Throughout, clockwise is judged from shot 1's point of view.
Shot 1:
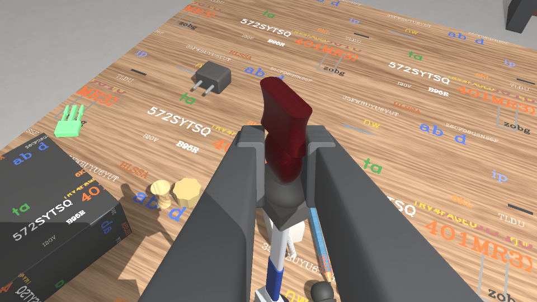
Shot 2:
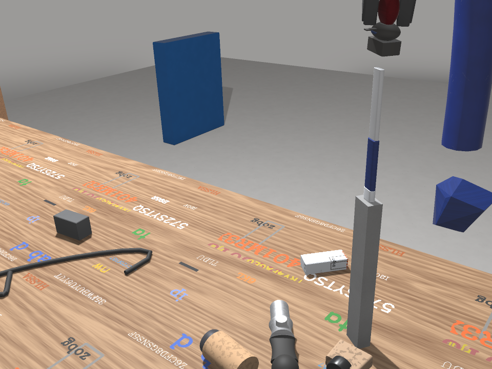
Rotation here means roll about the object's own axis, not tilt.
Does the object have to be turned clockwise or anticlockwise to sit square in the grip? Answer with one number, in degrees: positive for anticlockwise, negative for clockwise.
-30
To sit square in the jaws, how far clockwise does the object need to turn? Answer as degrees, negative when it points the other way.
30
